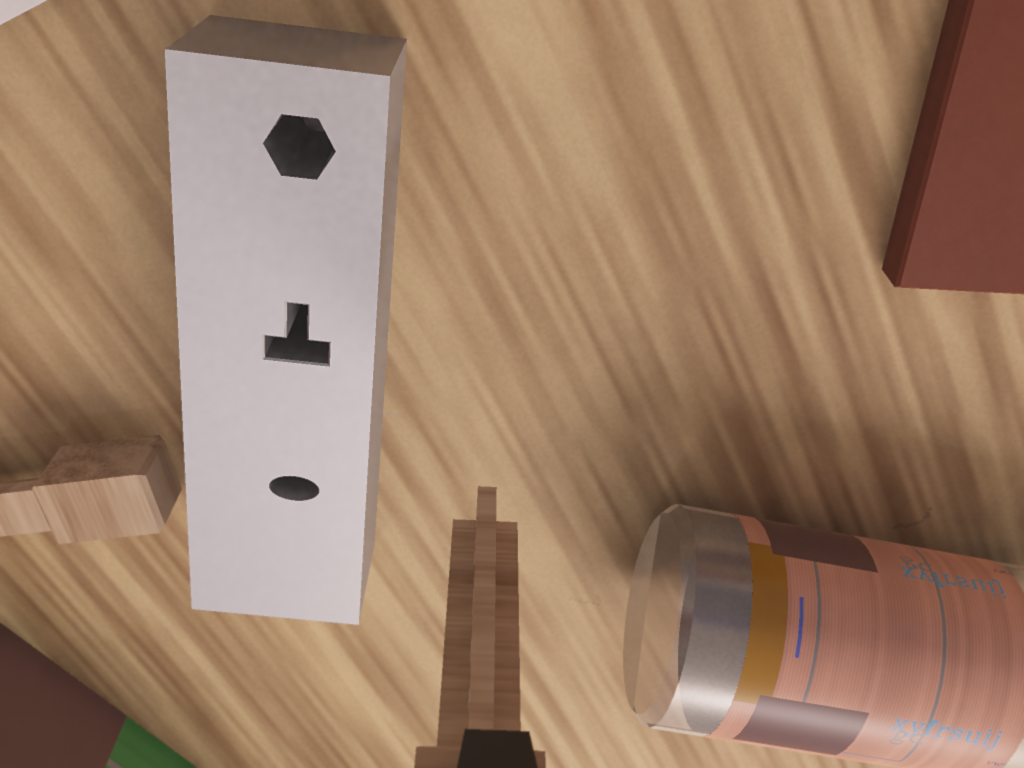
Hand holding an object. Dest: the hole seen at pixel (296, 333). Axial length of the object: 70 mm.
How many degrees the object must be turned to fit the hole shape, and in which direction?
3° clockwise
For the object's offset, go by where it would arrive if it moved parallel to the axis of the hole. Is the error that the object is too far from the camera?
Yes
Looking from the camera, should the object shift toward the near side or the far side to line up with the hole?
Near side
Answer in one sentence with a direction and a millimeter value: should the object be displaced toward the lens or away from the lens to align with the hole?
It should be displaced 11.0 mm toward the lens.
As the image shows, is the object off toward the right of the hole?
Yes
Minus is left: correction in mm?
-33.2 mm
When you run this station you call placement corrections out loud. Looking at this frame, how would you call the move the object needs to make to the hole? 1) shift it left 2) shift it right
1
